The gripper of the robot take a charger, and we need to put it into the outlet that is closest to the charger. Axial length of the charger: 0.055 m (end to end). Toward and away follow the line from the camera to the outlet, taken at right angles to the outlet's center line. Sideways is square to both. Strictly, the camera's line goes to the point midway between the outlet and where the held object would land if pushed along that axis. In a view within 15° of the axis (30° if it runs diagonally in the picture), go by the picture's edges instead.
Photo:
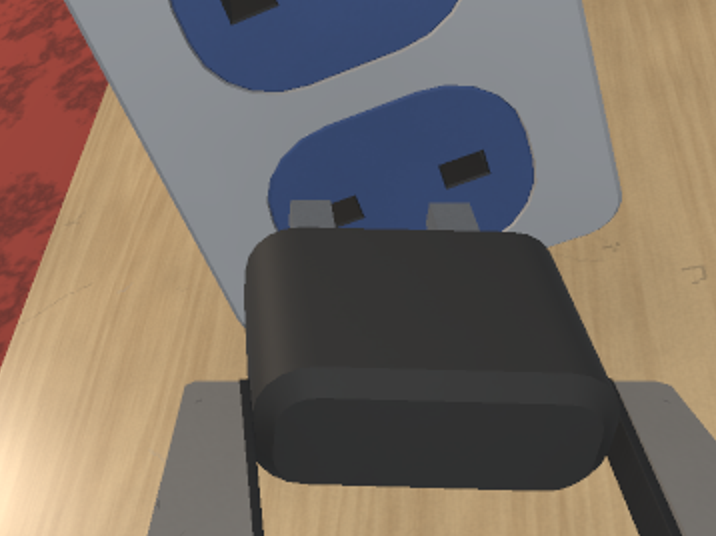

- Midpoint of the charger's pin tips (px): [377, 210]
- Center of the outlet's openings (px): [400, 192]
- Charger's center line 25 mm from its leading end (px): [400, 301]
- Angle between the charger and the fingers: 6°
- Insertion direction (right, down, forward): [0.00, -0.67, 0.75]
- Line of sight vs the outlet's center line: 37°
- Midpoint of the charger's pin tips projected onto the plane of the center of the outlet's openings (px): [368, 172]
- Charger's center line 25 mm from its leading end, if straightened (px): [404, 313]
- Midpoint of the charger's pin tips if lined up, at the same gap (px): [412, 230]
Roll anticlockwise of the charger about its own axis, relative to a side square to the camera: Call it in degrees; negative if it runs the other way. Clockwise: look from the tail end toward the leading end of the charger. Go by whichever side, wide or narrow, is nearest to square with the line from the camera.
-19
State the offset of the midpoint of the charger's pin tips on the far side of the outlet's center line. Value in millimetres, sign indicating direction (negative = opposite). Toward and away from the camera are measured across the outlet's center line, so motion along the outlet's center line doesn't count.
-6
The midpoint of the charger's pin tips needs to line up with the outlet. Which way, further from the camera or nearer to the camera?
Further
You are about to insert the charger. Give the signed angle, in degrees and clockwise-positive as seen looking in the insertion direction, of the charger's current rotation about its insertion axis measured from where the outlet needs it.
+25°
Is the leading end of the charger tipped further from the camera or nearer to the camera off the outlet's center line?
Further
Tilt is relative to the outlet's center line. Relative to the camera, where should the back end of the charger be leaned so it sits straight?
Away from the camera
